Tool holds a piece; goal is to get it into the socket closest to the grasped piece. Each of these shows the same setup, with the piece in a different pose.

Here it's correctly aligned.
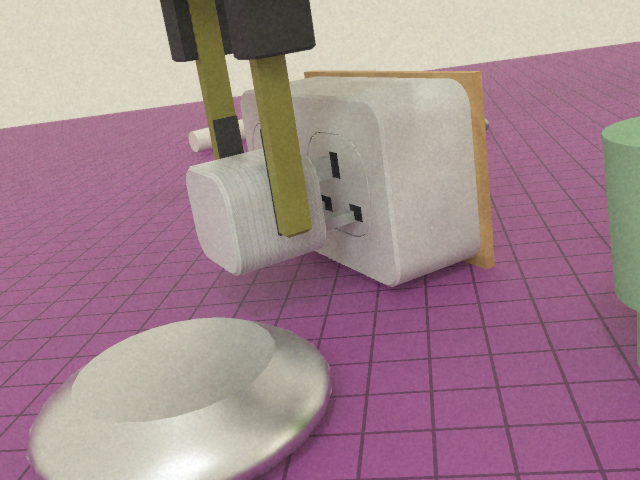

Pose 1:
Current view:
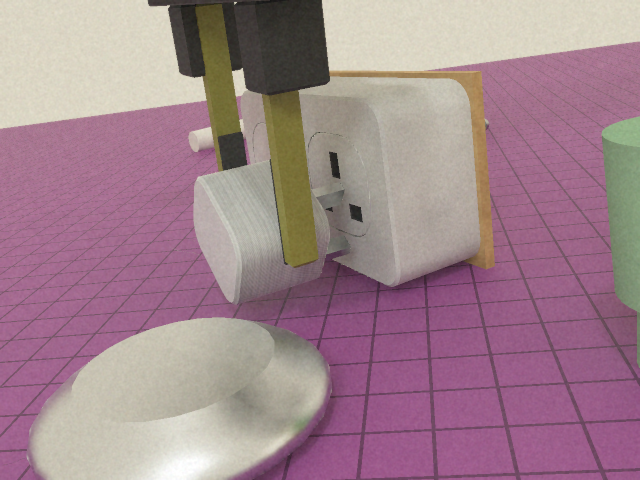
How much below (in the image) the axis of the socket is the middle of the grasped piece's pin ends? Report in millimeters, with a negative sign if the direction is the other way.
8.4
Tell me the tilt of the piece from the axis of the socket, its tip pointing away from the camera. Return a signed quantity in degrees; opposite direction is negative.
-1
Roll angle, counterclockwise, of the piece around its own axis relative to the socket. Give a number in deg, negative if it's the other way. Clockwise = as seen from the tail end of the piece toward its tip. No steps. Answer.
-34

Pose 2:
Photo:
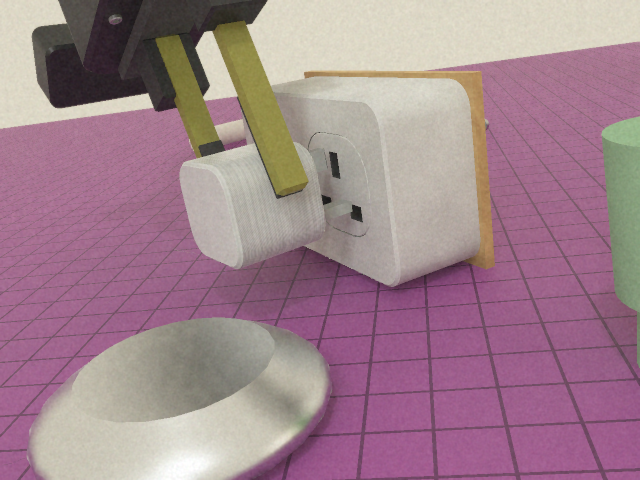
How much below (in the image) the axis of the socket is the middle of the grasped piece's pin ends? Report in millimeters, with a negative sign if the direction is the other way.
-3.4
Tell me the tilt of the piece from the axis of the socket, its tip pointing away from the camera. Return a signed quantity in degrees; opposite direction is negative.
3
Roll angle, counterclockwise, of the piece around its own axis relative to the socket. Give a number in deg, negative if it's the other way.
2

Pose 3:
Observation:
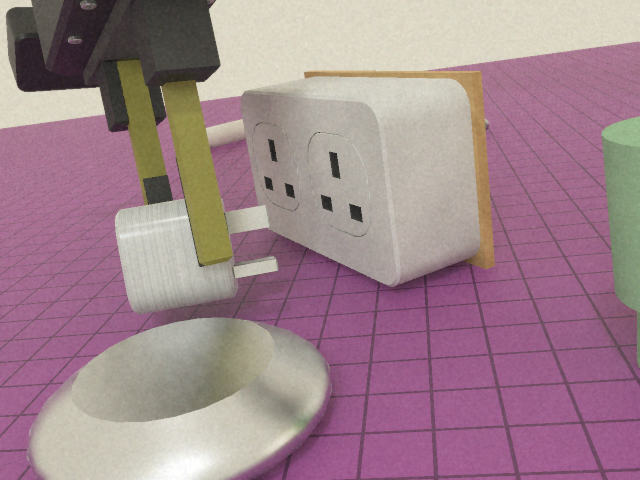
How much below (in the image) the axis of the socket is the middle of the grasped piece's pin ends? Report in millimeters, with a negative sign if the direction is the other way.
11.6
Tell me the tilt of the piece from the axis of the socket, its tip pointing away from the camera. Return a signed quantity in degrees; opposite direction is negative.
-20
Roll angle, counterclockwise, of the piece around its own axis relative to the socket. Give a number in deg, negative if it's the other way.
16

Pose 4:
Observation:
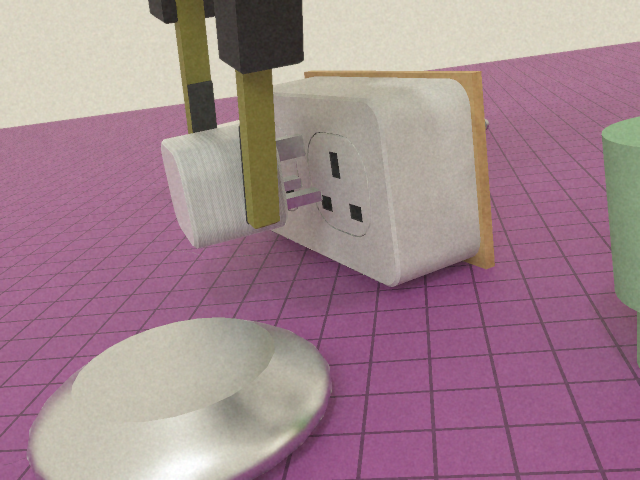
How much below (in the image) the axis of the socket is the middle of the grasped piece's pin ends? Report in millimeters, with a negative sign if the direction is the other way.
-10.9
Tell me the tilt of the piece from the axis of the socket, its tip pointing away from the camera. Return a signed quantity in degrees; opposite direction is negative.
-8
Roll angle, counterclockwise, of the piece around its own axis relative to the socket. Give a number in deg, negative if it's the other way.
-2

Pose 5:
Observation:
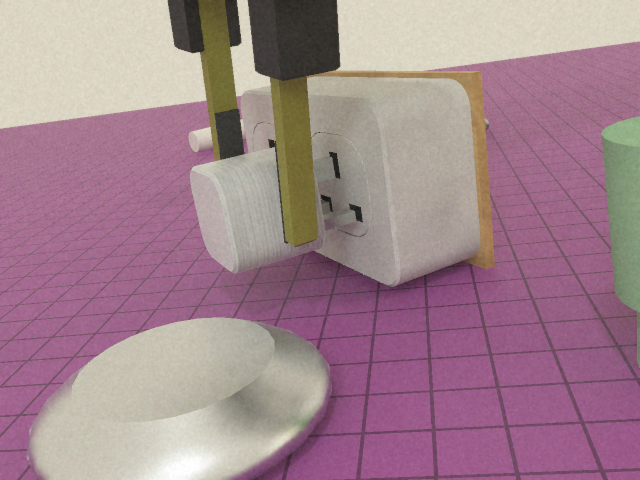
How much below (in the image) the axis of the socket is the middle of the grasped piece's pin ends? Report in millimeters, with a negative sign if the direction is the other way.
0.4
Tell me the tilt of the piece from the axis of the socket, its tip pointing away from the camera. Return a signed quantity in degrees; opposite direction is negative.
-4
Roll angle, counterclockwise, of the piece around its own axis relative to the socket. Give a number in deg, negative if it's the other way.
2

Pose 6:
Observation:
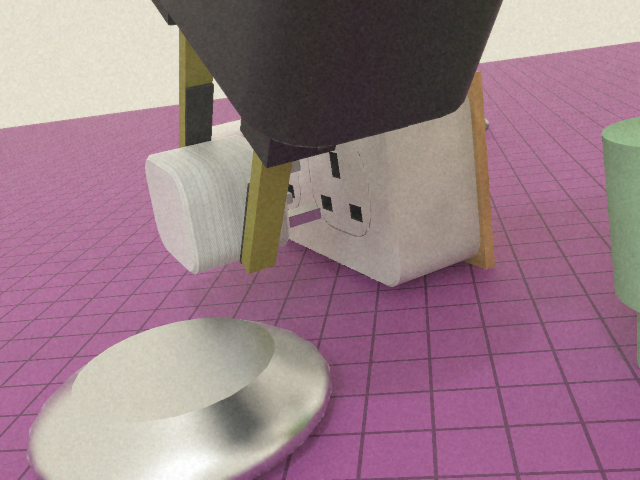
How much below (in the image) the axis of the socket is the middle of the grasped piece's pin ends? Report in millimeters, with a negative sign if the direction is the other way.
-5.8
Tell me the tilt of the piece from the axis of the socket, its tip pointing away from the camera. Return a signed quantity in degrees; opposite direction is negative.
0
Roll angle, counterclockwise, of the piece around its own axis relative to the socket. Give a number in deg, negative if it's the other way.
-5

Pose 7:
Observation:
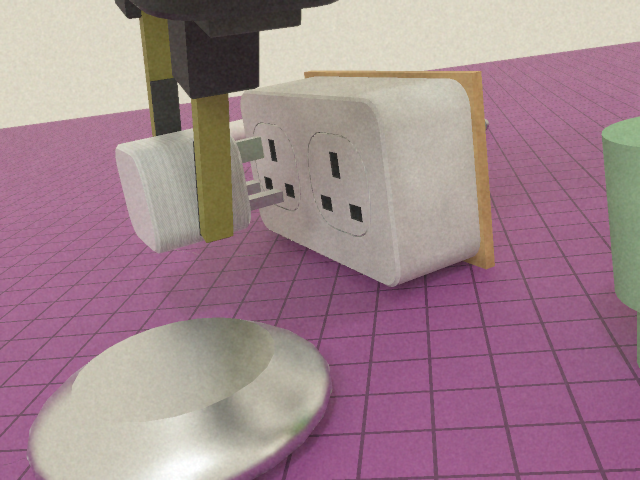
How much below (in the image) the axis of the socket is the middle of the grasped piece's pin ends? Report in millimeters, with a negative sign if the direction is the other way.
-13.9
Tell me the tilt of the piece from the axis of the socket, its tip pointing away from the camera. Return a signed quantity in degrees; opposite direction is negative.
-2
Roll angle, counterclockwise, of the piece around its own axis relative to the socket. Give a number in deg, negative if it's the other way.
0
